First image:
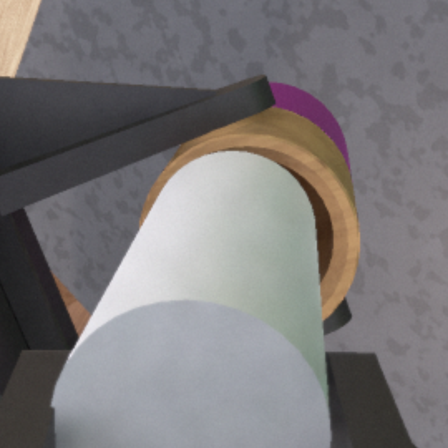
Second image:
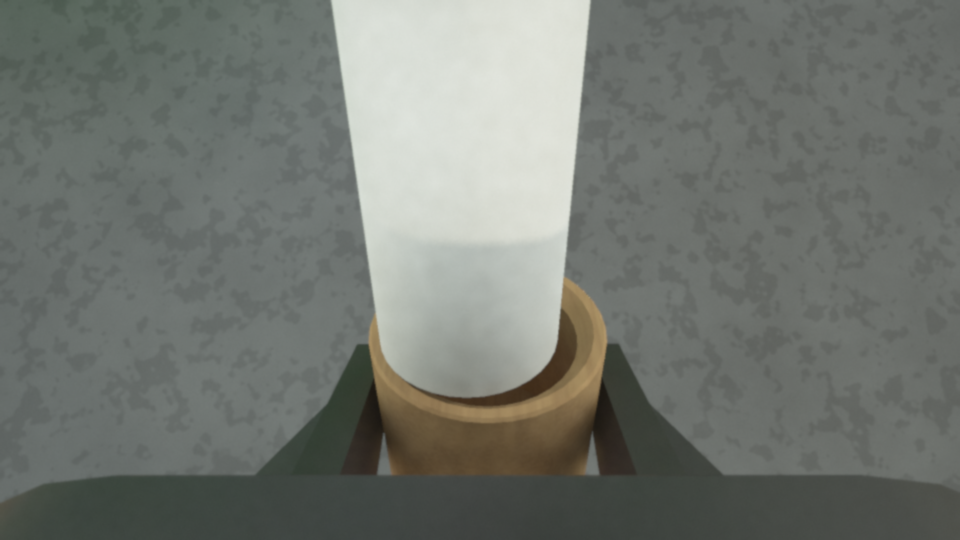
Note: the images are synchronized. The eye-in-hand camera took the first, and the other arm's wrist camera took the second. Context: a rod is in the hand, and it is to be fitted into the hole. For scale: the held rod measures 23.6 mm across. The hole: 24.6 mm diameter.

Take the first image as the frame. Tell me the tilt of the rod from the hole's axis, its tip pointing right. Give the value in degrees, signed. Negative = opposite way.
-1

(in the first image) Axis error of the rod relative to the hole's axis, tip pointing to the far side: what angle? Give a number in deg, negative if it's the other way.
0

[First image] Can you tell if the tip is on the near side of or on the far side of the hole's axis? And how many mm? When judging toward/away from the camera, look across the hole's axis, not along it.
Near side, 1.3 mm
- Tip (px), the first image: [233, 231]
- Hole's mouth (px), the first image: [248, 244]
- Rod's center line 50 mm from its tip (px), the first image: [201, 374]
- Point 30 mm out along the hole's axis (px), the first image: [230, 318]
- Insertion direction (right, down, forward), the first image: [0.09, -0.26, 0.96]
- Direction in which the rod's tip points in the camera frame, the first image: [0.07, -0.26, 0.96]
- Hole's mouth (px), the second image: [487, 325]
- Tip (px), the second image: [468, 330]
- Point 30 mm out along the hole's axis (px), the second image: [486, 116]
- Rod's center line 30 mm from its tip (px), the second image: [464, 116]
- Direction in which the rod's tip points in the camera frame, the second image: [0.01, 0.80, 0.60]
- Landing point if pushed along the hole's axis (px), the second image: [468, 332]
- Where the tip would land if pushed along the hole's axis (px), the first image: [233, 231]

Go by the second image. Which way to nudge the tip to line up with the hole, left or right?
Right

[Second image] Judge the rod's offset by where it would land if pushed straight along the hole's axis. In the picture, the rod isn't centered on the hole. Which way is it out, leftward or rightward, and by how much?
Leftward, 2.5 mm
